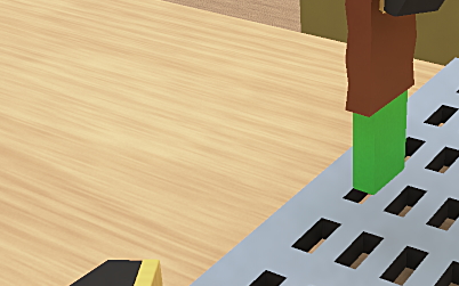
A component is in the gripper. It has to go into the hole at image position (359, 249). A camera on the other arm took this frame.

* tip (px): [379, 179]
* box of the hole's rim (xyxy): [333, 231, 384, 269]
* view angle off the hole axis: 53 degrees
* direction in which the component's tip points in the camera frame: [0.00, 0.85, 0.53]
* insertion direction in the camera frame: [0.00, 0.85, 0.53]
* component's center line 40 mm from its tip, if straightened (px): [382, 33]
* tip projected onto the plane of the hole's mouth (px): [377, 233]
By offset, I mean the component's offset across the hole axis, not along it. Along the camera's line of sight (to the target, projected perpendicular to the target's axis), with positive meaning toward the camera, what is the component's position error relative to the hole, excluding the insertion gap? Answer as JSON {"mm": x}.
{"mm": -7.7}
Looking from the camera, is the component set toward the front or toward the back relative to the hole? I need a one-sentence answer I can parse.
It is set toward the back.
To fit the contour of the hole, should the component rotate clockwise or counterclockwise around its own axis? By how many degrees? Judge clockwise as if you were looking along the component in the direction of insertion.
counterclockwise, 3 degrees
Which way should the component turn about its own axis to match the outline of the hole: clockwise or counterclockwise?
counterclockwise
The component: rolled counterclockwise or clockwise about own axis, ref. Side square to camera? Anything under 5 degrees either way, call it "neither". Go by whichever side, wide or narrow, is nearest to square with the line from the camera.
clockwise
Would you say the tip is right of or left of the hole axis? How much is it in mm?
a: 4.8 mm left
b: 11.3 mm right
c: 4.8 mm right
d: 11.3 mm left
c
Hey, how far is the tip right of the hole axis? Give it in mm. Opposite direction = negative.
4.8
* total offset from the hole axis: 9.1 mm
